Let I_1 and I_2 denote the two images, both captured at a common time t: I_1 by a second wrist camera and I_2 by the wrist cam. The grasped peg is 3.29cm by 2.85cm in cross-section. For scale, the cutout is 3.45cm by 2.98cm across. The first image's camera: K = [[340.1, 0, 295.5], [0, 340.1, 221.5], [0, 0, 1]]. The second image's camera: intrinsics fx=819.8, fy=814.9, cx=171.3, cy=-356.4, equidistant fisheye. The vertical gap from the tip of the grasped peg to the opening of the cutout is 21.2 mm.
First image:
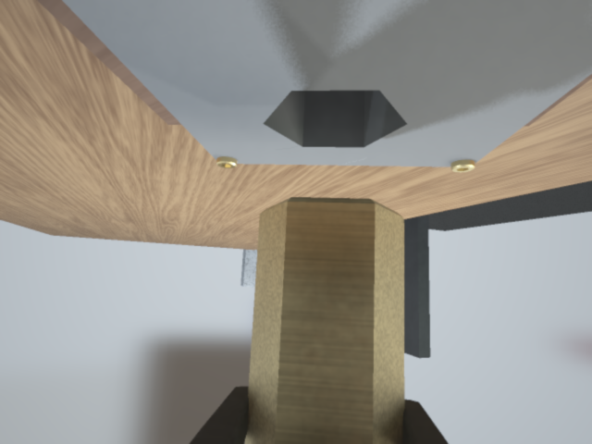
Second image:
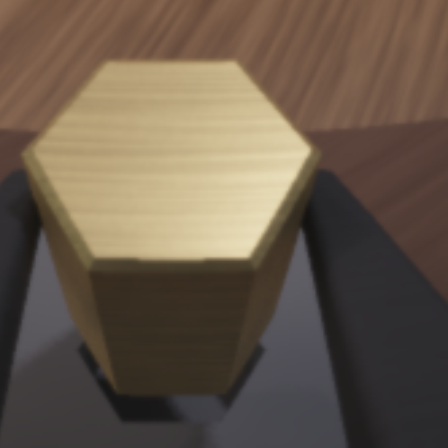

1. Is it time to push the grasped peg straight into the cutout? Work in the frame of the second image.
Yes. It's lined up and straight, so guide it straight in.
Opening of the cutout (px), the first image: (333, 123)
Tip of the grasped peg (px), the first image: (330, 210)
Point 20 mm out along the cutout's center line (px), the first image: (331, 205)
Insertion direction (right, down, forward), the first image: [0.05, -0.99, 0.15]
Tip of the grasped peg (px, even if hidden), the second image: (171, 321)
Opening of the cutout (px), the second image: (171, 352)
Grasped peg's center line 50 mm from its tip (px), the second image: (171, 195)
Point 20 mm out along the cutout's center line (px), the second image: (171, 322)
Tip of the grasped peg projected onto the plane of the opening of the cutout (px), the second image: (171, 353)
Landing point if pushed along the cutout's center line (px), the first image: (333, 123)
